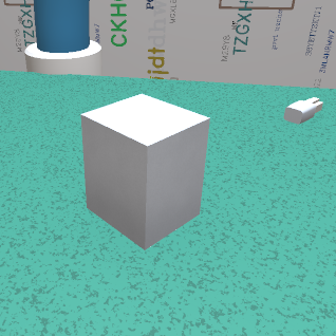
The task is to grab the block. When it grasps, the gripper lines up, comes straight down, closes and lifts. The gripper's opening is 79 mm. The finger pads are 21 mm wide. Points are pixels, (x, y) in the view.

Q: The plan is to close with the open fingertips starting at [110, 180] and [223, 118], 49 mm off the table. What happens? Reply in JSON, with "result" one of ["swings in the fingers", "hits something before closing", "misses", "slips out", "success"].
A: {"result": "success"}
